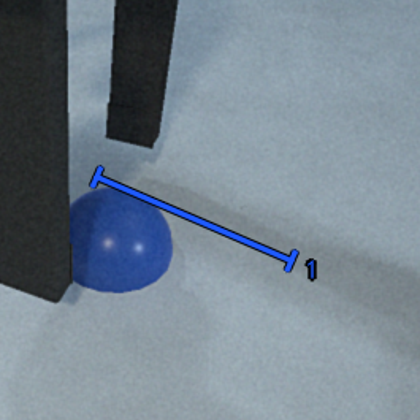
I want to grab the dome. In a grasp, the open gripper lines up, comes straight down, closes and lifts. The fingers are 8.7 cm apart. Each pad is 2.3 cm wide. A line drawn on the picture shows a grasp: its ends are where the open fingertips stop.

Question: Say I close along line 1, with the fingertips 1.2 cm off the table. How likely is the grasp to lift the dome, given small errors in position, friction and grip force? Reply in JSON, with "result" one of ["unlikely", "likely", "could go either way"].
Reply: {"result": "unlikely"}
